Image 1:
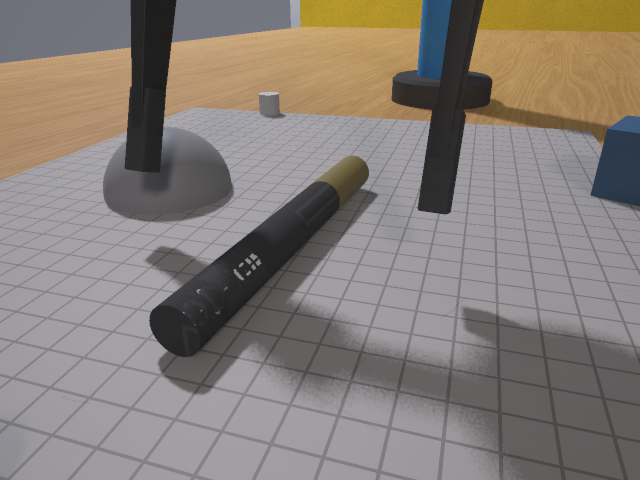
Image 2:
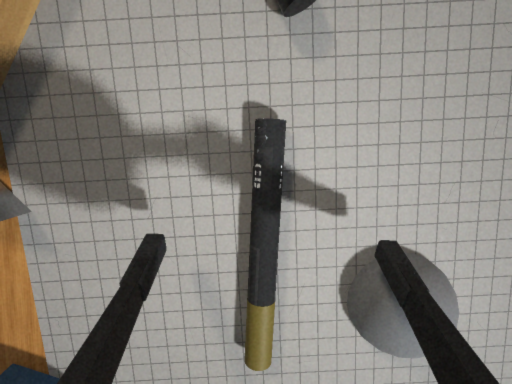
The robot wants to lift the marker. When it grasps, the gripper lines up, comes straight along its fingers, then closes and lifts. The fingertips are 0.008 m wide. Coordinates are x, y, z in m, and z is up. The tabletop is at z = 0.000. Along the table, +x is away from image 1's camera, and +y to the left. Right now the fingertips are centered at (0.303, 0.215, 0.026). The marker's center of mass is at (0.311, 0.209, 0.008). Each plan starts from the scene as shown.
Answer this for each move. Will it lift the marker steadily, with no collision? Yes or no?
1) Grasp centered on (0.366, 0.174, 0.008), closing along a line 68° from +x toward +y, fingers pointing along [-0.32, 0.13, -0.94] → Yes
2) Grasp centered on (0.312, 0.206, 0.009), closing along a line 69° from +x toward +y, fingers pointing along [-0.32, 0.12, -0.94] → Yes
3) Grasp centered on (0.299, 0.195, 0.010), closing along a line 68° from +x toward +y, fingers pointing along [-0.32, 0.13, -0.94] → Yes
